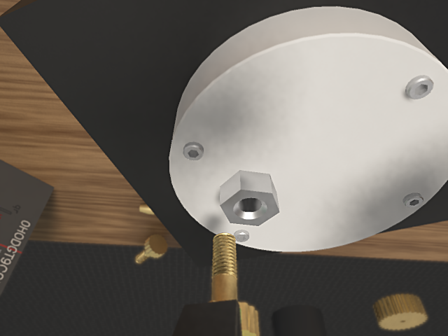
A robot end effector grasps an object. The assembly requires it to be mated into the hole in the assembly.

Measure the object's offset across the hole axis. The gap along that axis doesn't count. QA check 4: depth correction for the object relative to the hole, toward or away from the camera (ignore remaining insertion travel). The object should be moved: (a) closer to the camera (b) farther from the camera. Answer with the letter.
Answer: a
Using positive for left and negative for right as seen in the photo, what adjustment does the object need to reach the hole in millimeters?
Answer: -9.4 mm
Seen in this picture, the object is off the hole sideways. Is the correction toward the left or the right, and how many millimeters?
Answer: Toward the right, 9.4 mm
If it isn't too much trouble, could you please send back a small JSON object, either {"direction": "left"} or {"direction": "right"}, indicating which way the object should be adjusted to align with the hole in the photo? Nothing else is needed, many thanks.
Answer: {"direction": "right"}
